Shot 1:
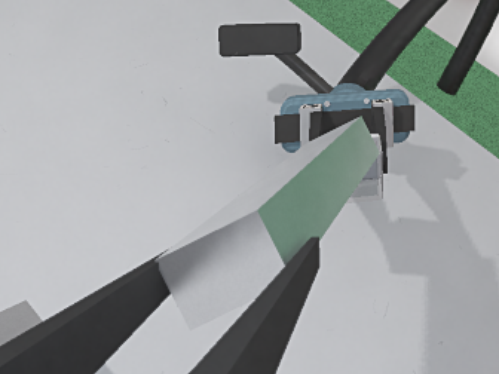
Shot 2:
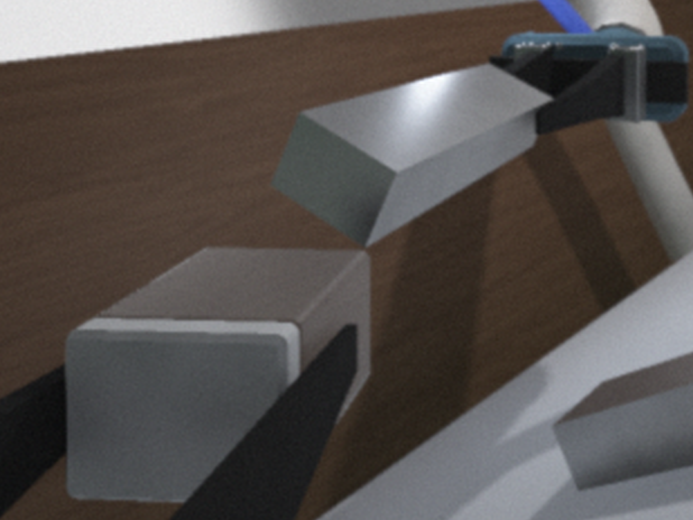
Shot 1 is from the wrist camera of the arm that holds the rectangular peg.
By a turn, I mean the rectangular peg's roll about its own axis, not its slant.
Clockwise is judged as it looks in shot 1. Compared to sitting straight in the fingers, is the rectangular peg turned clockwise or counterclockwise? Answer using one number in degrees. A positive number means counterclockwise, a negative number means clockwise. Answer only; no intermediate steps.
25
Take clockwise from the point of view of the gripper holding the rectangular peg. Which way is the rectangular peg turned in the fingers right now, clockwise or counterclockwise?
Counterclockwise
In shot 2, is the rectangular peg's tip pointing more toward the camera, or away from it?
Toward
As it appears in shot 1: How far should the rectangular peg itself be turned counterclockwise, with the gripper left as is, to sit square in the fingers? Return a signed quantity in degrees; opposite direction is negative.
-25
